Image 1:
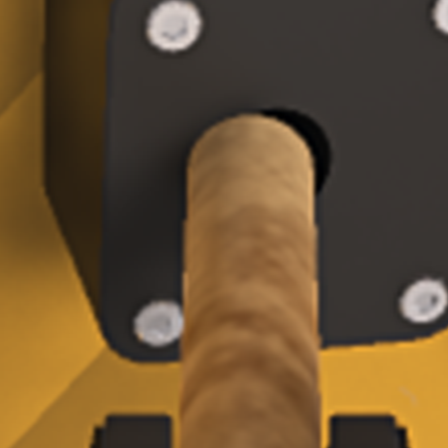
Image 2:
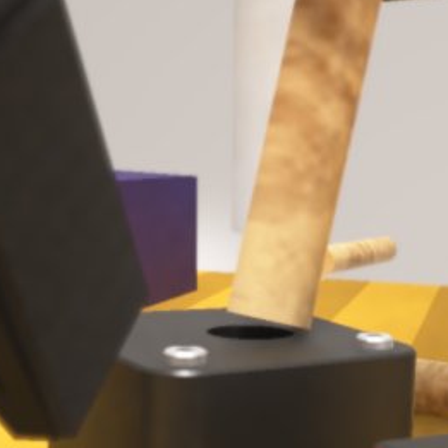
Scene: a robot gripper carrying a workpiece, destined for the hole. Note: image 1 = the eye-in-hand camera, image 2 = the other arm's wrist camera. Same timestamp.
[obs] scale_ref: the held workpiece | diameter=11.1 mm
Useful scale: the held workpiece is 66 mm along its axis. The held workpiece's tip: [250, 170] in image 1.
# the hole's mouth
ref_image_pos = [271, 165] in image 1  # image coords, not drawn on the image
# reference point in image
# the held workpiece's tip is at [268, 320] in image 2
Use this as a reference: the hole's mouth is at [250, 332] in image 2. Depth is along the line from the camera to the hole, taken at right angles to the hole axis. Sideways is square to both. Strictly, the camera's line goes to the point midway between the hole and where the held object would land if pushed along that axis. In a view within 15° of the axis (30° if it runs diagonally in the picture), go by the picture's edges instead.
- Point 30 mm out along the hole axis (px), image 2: [251, 101]
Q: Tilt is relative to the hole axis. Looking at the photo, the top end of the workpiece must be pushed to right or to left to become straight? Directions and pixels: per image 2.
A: left
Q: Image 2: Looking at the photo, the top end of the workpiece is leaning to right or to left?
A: right
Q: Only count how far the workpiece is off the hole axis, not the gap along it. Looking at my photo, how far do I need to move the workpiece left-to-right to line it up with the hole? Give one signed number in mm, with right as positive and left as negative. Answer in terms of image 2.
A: -2 mm
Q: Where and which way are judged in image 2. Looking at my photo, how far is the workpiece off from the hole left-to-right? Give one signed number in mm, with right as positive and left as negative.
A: +2 mm
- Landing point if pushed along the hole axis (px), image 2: [268, 331]
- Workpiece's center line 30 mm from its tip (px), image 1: [250, 365]
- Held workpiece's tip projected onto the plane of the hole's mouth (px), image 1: [246, 162]
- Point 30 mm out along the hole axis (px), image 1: [367, 341]
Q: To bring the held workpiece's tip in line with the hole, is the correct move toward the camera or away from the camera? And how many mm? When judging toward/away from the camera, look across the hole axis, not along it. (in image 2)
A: Toward, 1 mm
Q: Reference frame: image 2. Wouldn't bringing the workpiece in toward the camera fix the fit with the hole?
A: Yes
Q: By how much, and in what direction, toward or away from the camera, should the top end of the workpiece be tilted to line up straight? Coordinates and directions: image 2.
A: 10° toward the camera
